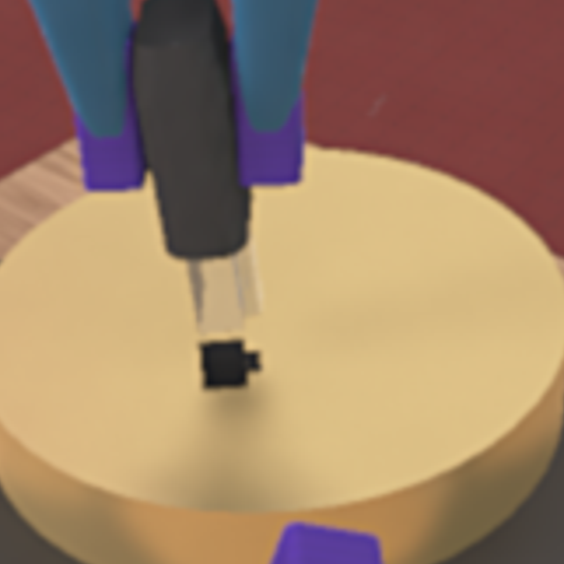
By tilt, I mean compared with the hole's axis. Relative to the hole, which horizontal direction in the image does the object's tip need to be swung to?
Left
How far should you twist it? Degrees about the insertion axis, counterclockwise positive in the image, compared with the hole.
+7
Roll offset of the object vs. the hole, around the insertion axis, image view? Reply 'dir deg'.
cw 7
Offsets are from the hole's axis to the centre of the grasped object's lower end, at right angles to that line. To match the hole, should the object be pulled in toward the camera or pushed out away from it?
Pulled in
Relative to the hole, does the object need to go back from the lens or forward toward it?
Forward toward the lens, 3.2 mm.
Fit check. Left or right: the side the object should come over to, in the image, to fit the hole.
Left
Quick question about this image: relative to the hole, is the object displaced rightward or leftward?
It's displaced rightward.
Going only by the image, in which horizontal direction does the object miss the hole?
Rightward
